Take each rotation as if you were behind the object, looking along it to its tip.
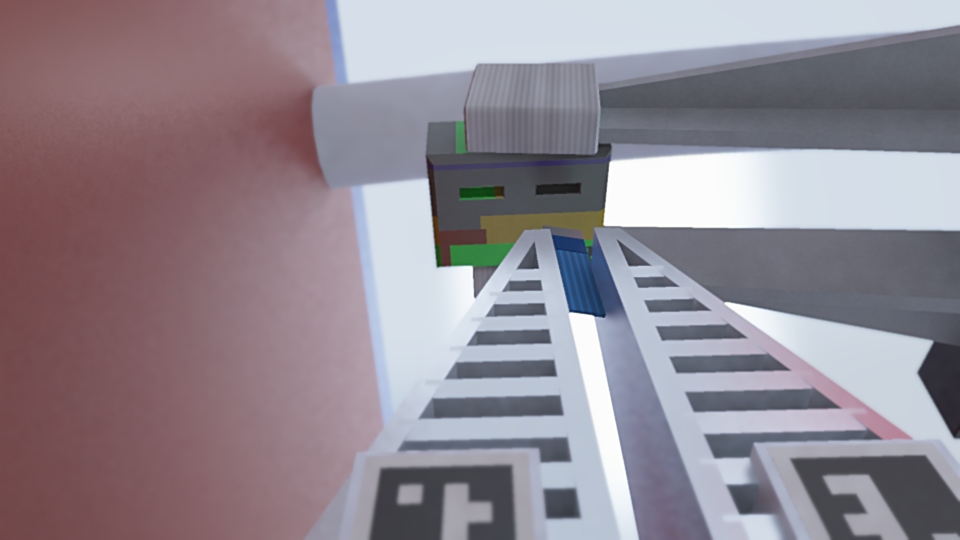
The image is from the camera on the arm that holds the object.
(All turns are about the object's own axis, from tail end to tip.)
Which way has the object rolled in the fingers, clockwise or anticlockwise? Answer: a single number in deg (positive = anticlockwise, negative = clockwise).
-11

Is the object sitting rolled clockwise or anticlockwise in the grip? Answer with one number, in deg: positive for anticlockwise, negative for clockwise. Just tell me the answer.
-11
